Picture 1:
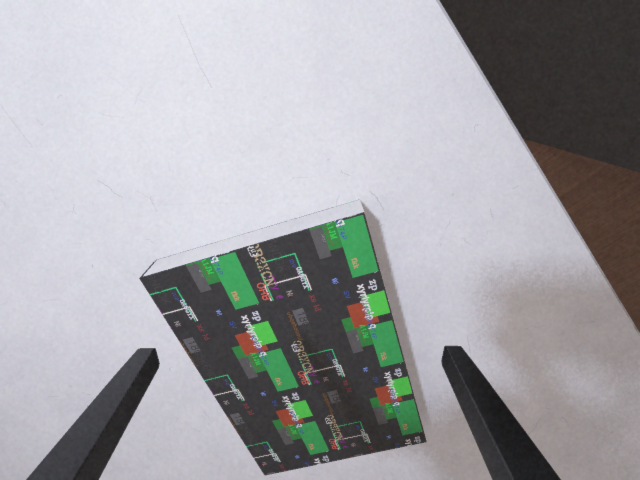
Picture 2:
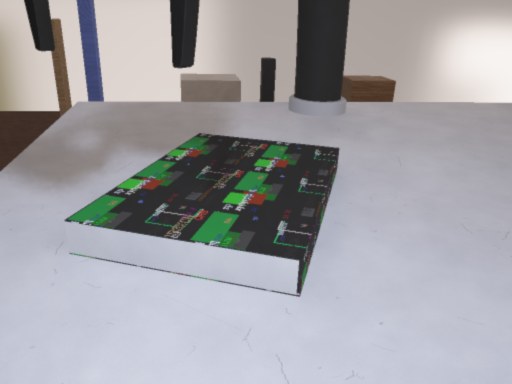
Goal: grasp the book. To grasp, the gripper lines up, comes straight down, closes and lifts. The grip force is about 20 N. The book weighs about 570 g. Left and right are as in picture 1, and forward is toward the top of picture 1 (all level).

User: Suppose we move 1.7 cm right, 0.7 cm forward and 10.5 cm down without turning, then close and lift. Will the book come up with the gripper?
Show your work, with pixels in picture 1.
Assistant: Open fingertips: (256, 218) and (413, 218)
Their height above the table: 1.2 cm
Way in: clear.
The fingers overlap it by 1.1 cm from their tips.
They meet a corner or a slope.
That's too steep for friction to hold.
Answer: No

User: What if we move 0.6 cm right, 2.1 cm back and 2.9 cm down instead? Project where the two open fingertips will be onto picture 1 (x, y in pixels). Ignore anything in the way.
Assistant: (208, 344) and (425, 343)

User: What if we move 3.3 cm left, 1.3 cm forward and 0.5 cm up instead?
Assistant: (34, 335) and (348, 333)

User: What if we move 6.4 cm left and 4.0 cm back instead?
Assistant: (10, 436) and (261, 433)

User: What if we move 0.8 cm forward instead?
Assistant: (152, 337) and (446, 335)

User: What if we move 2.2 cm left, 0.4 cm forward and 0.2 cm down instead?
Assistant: (91, 344) and (378, 342)

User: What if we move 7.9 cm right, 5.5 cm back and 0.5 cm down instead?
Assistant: (377, 443) and (603, 441)

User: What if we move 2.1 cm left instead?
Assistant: (94, 356) and (380, 354)
